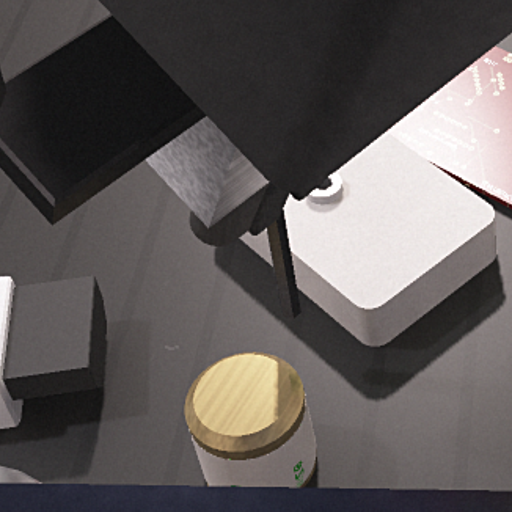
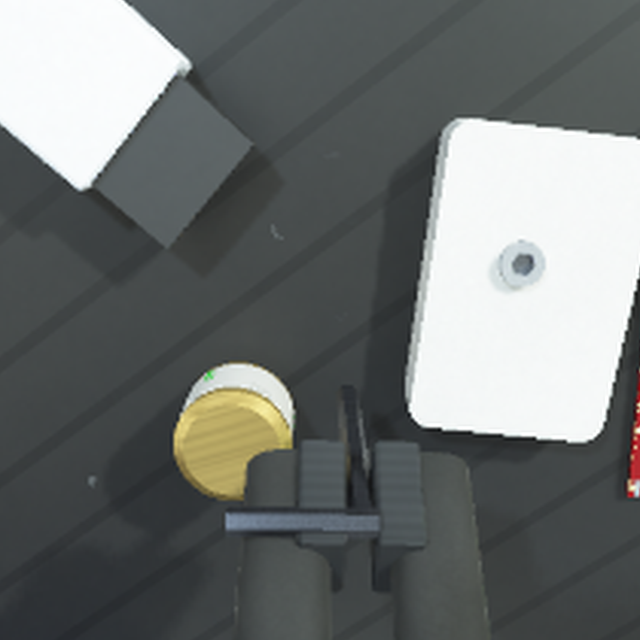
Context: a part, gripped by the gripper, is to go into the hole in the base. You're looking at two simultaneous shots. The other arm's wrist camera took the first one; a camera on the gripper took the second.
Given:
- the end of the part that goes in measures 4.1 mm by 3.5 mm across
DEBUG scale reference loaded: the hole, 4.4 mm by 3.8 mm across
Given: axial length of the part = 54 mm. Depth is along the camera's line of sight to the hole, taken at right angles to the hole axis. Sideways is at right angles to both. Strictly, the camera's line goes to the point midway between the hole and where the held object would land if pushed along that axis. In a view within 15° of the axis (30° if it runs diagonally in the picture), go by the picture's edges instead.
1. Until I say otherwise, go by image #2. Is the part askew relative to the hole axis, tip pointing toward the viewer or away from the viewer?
toward

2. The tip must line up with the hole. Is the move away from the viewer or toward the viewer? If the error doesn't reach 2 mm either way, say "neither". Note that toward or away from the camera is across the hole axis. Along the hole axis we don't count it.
toward

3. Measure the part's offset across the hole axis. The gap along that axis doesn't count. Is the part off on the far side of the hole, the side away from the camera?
Yes
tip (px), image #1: (291, 311)
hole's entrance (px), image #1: (323, 183)
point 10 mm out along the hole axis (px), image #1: (317, 150)
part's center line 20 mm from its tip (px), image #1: (279, 244)
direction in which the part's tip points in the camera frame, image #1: [0.03, 0.71, 0.70]
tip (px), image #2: (347, 393)
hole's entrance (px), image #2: (523, 265)
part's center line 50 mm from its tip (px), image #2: (362, 517)
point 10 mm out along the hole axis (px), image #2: (535, 275)
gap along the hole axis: 4 mm
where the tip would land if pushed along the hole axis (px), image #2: (346, 387)
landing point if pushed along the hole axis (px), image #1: (294, 324)

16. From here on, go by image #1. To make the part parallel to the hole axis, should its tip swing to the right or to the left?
right

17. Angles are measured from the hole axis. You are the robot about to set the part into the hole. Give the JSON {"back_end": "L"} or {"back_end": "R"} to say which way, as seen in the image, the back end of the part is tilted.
{"back_end": "R"}

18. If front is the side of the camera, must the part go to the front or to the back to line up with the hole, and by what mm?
To the back, 37 mm.
